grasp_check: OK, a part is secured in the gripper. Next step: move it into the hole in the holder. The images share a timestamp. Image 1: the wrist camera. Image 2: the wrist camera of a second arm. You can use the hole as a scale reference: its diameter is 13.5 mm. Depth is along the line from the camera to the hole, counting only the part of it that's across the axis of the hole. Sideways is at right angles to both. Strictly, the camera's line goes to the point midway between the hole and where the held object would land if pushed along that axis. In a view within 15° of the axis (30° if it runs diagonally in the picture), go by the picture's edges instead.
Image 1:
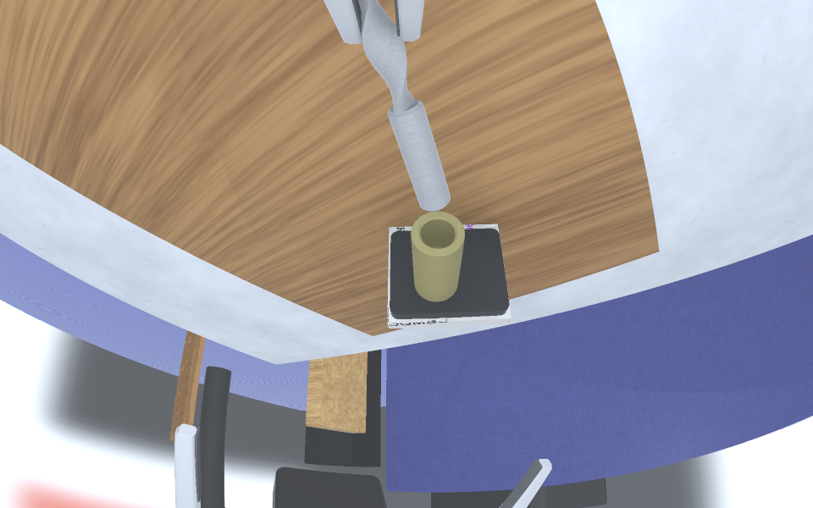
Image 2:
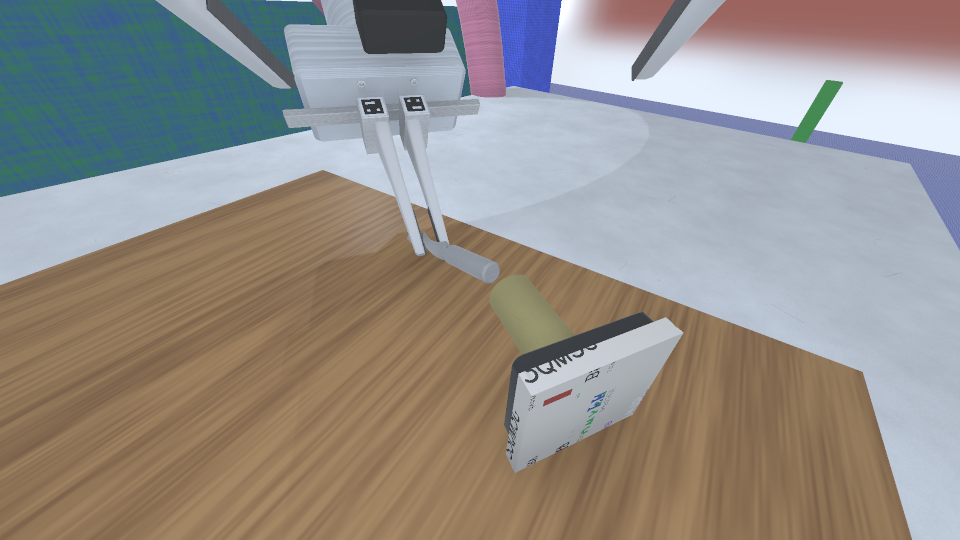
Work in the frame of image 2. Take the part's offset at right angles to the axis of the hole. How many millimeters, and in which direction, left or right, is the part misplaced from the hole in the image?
1 mm, left
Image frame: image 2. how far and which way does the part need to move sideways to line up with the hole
1 mm right
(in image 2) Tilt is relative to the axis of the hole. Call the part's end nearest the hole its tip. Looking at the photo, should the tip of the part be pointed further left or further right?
It should be pointed further left.
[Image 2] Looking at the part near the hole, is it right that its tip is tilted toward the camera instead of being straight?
Yes
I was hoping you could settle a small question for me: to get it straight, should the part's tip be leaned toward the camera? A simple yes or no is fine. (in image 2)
No
